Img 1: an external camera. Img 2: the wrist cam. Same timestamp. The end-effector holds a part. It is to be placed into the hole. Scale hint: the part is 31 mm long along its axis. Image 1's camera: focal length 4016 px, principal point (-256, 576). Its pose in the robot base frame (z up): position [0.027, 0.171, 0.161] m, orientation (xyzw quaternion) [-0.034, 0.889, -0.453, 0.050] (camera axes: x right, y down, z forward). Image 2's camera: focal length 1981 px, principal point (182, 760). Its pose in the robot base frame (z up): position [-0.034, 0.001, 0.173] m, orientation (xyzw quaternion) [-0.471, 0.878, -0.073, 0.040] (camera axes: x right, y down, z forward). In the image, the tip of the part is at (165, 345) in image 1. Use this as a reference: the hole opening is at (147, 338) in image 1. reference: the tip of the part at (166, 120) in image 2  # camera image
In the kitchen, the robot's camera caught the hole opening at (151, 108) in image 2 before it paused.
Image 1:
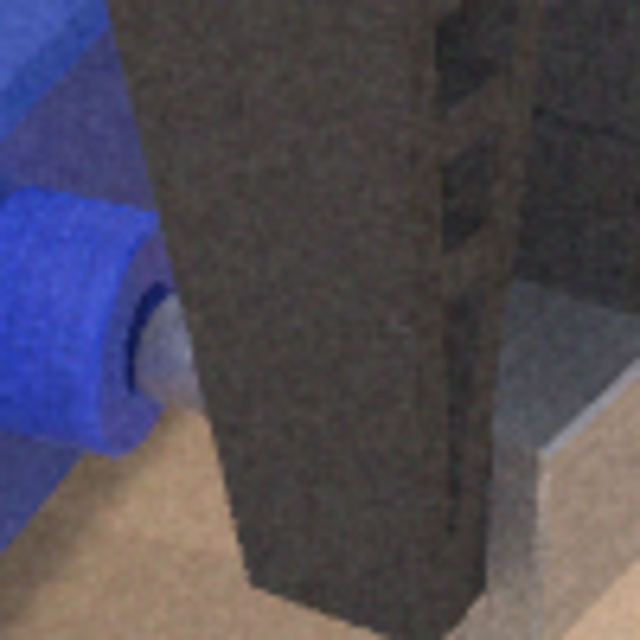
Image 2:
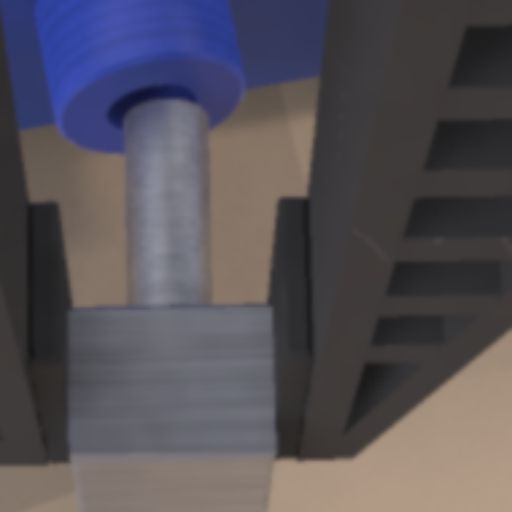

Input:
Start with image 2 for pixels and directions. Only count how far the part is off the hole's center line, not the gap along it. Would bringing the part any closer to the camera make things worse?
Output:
No
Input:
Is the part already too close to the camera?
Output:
No
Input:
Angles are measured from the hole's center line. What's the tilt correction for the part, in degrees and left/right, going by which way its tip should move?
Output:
10° left
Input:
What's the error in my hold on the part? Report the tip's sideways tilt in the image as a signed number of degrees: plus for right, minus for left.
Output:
10°
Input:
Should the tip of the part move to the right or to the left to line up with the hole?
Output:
left
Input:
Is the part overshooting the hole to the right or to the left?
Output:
right
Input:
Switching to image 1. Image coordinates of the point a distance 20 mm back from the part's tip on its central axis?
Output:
(446, 444)
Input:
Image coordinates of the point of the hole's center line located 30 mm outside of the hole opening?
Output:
(616, 448)
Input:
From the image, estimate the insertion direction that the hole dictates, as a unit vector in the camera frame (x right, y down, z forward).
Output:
[-0.88, -0.24, 0.42]
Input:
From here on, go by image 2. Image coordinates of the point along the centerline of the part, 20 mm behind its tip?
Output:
(171, 359)
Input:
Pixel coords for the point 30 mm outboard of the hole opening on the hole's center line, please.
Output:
(225, 466)
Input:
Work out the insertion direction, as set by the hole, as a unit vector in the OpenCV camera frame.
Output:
[-0.19, -0.97, 0.16]
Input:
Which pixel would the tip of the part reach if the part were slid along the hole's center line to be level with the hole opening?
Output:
(164, 112)
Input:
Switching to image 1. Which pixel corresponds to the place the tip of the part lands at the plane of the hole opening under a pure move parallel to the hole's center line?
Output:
(154, 343)
